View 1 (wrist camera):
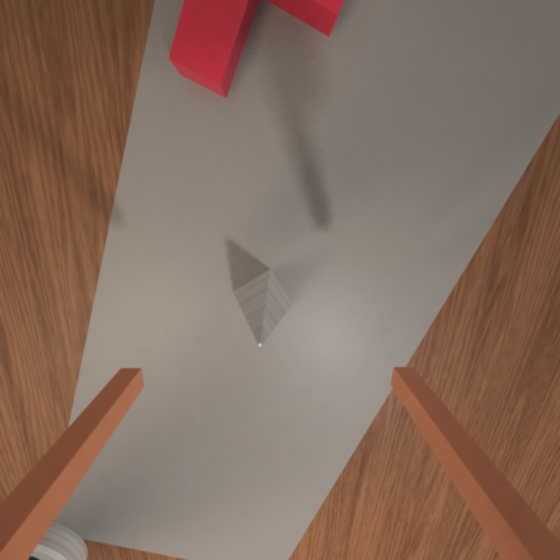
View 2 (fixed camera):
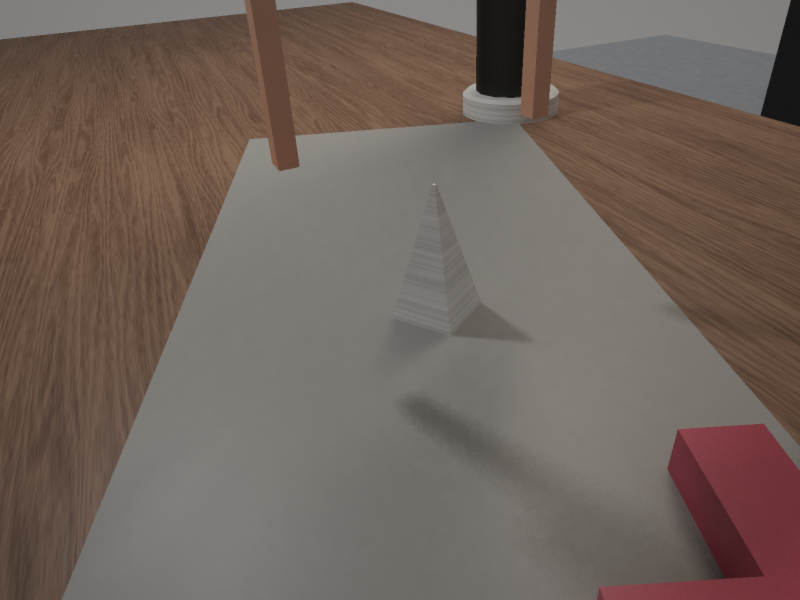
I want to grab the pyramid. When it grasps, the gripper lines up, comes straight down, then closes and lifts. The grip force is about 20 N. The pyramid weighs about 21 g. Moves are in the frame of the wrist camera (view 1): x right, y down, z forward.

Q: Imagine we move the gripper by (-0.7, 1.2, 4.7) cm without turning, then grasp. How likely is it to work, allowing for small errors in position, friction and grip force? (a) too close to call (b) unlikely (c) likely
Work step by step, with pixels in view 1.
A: Open fingertips: (172, 368) and (347, 367)
Their height above the table: 4.4 cm
Way in: clear.
Between the pads: nothing. They close 1.7 cm to the side of it.
Answer: b
